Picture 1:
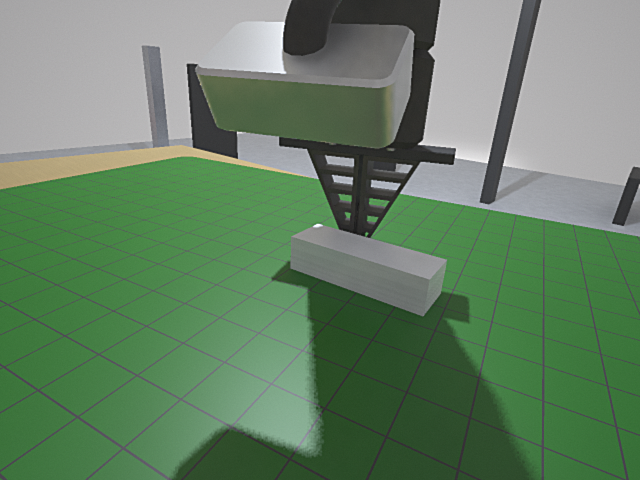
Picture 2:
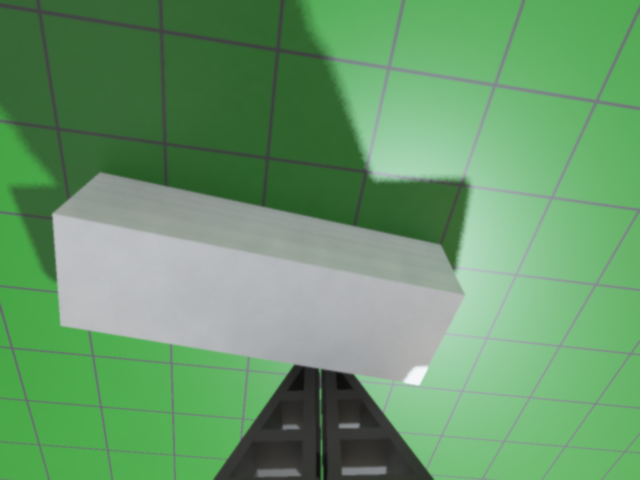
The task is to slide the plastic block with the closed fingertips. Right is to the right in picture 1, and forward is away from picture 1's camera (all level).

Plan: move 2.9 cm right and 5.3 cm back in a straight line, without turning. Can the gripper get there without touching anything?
No
